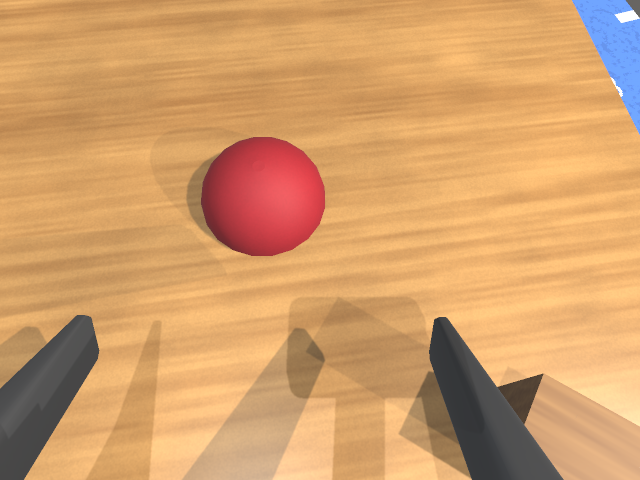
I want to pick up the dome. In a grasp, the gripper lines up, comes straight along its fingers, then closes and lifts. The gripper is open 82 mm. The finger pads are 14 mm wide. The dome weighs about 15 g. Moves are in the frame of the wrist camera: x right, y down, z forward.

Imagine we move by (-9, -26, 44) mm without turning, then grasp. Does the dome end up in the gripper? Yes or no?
No
